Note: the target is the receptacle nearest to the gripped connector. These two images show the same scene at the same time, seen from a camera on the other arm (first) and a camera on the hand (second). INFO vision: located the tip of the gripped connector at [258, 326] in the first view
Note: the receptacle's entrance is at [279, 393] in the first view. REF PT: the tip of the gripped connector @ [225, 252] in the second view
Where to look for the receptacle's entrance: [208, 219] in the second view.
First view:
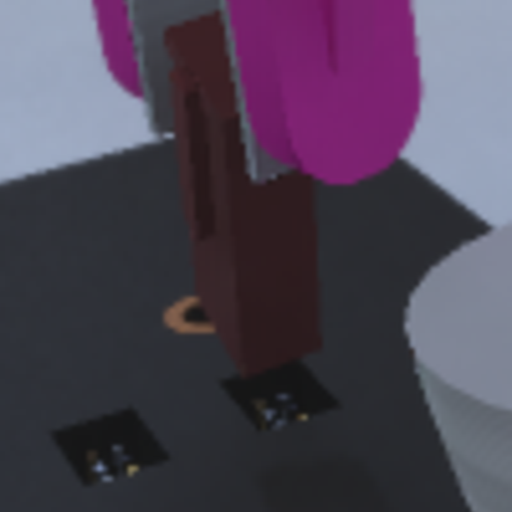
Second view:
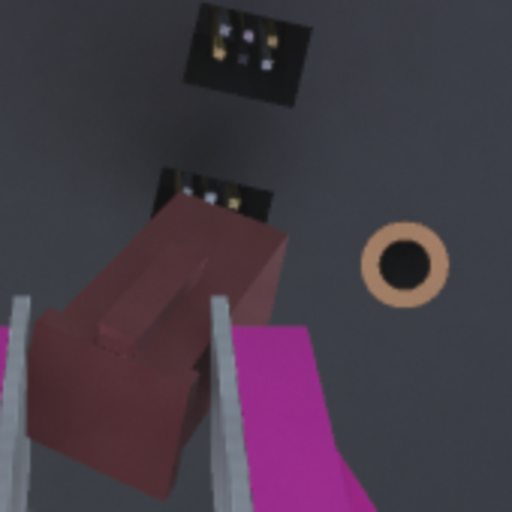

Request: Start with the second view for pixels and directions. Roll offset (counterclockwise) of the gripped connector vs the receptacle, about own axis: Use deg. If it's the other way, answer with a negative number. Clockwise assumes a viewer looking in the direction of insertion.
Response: 1
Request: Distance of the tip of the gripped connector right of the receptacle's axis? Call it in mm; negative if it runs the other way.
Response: 1
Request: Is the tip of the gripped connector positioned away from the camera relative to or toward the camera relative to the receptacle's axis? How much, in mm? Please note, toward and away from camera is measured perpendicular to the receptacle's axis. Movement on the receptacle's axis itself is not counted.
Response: 0 mm
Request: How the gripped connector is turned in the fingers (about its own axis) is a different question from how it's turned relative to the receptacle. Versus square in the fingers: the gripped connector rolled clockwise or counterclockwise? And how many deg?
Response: 14° clockwise
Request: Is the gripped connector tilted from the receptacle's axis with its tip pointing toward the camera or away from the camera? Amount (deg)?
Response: 11° away
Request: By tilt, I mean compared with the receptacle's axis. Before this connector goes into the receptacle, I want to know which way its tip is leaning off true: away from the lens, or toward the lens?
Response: Away from the lens
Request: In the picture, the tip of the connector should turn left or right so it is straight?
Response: left
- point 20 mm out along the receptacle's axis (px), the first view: [245, 156]
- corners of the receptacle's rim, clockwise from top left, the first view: [217, 381], [297, 357], [343, 406], [260, 432]
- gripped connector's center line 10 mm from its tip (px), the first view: [252, 235]
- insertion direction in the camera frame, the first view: [0.12, 0.93, 0.35]
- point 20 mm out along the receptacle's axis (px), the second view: [222, 368]
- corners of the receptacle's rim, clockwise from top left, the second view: [162, 166], [274, 192], [255, 272], [143, 246]
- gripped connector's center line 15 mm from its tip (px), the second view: [163, 328]
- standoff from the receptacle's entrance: 6 mm
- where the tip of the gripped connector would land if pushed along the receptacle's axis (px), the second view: [221, 215]
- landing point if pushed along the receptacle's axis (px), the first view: [267, 390]
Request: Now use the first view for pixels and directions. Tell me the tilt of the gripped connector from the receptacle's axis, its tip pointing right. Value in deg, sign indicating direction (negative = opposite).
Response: -3
